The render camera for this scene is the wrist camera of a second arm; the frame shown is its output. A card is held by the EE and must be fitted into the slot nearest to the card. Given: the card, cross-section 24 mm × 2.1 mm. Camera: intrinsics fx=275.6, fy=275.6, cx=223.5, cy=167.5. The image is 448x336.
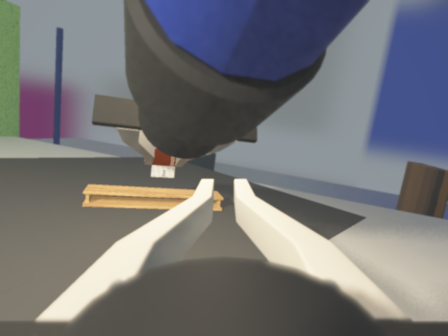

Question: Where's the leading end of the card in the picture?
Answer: (162, 177)

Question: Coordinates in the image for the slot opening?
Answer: (161, 191)

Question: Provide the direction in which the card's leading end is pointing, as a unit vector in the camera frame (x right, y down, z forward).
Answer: [-0.17, 0.93, 0.32]

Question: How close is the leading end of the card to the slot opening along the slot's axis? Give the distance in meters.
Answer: 0.0183 m

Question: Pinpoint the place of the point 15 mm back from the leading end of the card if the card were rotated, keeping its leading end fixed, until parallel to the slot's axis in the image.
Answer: (163, 163)

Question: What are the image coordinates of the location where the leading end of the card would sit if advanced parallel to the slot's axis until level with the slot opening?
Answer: (160, 193)

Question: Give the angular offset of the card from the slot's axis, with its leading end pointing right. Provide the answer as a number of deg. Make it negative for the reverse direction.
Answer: -1

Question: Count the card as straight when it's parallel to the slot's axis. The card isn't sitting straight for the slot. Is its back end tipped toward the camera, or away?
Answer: Toward

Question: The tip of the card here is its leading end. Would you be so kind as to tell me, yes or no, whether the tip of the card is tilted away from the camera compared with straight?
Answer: Yes

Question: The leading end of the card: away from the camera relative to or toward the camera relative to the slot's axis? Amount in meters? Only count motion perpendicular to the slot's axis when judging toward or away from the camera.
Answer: Unclear from this view: somewhere between 0.0230 m toward and 0.0050 m toward. A closer look or another angle would help.
